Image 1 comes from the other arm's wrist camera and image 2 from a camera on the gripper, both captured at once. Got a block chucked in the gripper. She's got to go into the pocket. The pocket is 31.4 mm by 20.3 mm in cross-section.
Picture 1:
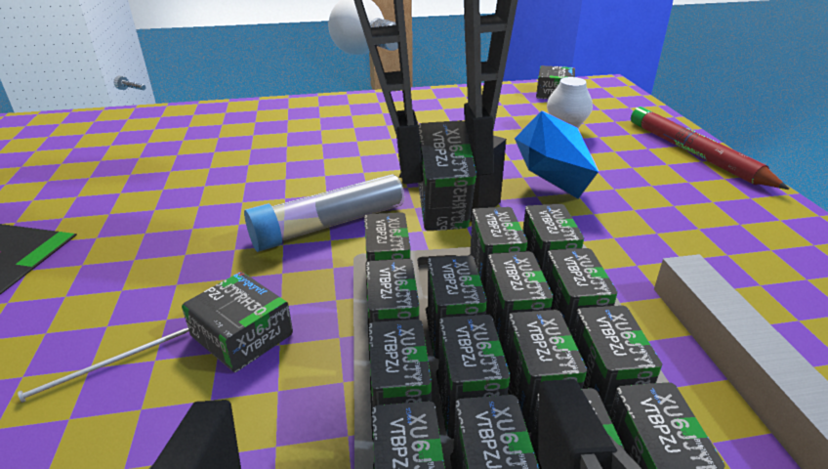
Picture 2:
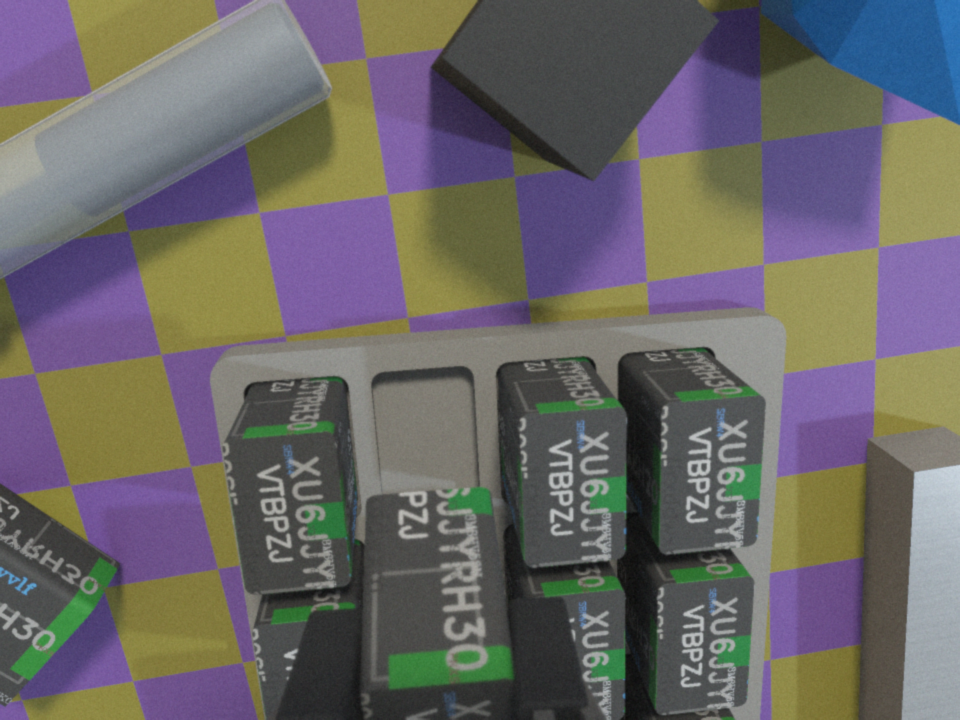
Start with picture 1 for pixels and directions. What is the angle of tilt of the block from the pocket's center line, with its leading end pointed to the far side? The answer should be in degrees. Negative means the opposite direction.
20

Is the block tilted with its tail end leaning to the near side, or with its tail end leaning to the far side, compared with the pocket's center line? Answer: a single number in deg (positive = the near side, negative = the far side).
20

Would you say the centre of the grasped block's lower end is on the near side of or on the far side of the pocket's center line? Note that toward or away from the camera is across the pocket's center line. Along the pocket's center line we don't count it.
Near side

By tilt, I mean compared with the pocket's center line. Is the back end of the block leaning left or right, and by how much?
Right, 2°
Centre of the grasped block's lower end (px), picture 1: (442, 201)
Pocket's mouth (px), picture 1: (441, 275)
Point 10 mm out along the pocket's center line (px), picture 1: (442, 258)
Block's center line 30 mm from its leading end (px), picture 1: (446, 150)
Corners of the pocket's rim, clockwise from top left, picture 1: (416, 256), (458, 254), (469, 296), (423, 299)
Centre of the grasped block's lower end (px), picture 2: (433, 556)
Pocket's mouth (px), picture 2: (427, 442)
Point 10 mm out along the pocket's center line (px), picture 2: (429, 463)
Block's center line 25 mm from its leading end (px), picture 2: (441, 705)
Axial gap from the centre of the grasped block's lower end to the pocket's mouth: 40.5 mm
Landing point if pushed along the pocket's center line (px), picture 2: (424, 451)
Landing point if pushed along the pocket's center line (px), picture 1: (440, 278)
